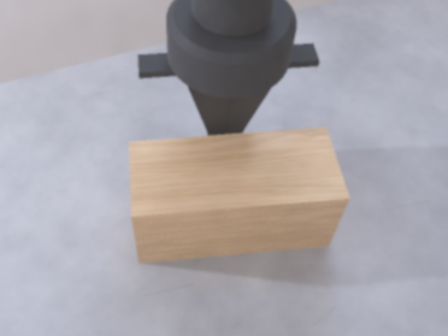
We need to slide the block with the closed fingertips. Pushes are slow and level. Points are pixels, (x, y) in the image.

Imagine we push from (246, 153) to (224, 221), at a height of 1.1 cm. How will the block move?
It slides along with almost no turn.
